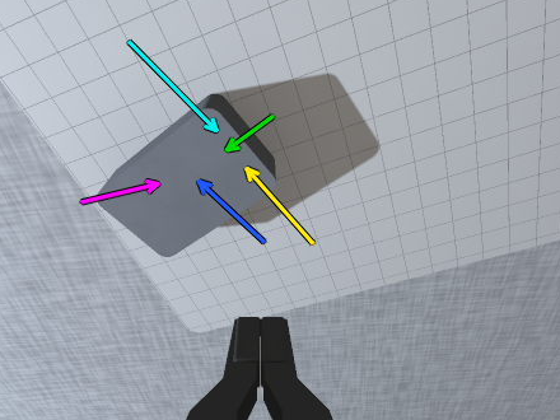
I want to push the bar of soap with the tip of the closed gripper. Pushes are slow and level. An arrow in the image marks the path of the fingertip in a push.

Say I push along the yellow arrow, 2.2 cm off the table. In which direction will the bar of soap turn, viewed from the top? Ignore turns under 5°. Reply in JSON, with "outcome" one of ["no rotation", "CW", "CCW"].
{"outcome": "CCW"}
